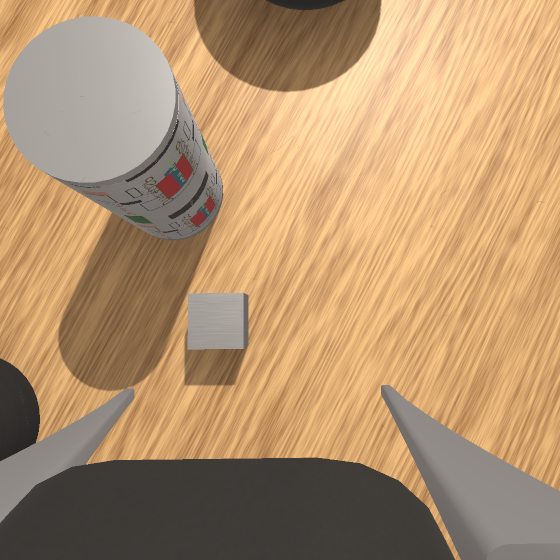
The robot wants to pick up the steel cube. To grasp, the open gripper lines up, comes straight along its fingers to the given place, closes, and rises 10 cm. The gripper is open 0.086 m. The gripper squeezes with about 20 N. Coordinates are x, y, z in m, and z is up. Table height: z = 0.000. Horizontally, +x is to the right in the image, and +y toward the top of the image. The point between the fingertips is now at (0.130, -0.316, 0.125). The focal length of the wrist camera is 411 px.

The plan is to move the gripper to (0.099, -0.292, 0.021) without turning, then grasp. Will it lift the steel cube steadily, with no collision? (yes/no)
yes

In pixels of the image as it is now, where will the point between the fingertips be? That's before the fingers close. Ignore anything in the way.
(218, 319)

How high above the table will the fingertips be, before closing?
0.021 m
